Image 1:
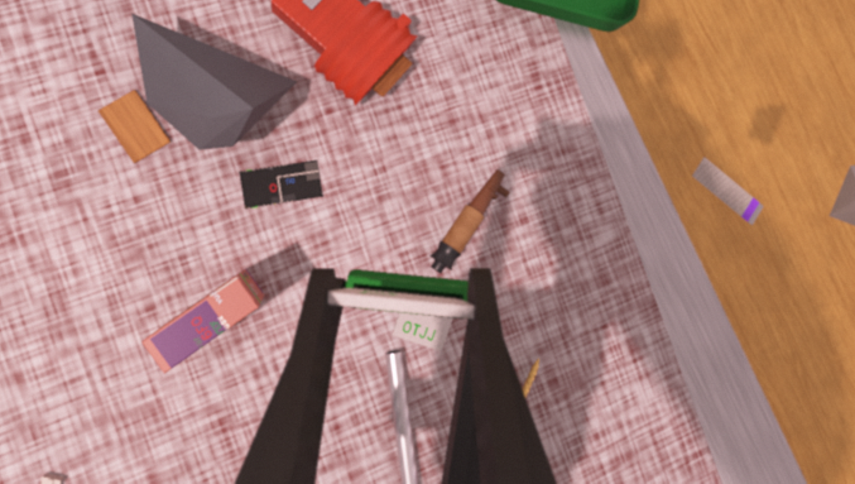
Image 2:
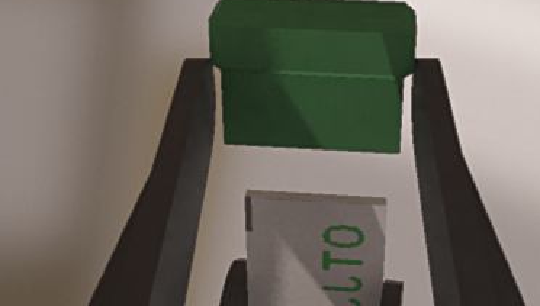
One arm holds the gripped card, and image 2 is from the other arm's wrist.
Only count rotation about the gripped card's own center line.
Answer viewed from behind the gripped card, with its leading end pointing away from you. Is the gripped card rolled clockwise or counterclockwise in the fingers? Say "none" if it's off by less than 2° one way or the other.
clockwise
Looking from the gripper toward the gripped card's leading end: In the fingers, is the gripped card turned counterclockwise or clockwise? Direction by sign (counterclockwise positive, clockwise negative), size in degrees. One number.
-6
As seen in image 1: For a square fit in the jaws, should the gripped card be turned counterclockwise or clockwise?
counterclockwise
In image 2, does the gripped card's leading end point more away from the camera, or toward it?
toward
